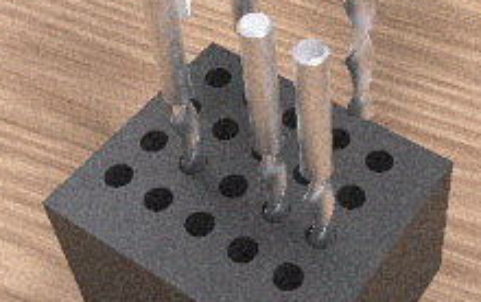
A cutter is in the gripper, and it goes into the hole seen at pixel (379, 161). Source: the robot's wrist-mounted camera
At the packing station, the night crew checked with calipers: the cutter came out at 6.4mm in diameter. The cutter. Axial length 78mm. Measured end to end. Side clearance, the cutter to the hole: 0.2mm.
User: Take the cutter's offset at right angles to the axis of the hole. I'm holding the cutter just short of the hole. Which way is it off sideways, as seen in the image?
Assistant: Left.

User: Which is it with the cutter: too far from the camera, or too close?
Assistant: Too far from the camera, 2.4 mm.

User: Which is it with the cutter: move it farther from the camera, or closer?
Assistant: Move it closer to the camera, 2.4 mm.

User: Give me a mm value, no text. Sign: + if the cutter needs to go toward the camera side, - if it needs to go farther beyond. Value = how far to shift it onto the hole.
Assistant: 2.4
